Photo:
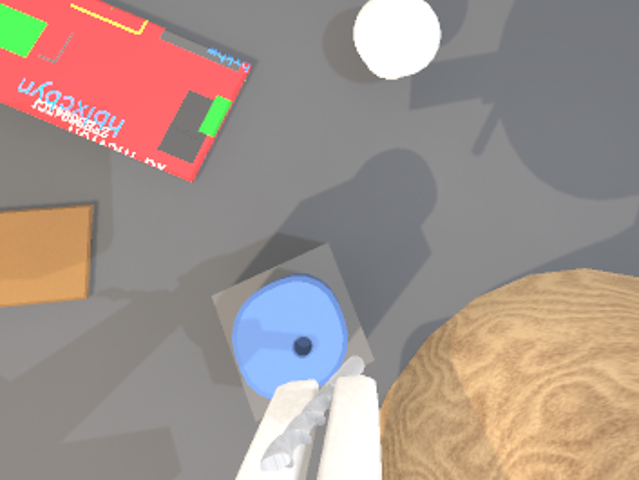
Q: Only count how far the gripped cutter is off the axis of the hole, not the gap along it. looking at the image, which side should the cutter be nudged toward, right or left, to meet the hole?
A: left
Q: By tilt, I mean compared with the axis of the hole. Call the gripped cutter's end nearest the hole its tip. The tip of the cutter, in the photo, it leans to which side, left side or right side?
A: right
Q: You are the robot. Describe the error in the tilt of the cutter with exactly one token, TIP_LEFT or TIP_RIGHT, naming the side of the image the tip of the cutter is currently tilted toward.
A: TIP_RIGHT
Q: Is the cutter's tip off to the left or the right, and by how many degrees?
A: The right, 12°
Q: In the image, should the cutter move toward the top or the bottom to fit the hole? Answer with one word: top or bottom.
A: top
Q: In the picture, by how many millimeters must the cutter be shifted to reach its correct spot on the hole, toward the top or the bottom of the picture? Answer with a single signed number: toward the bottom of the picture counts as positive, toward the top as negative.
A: -0.8 mm
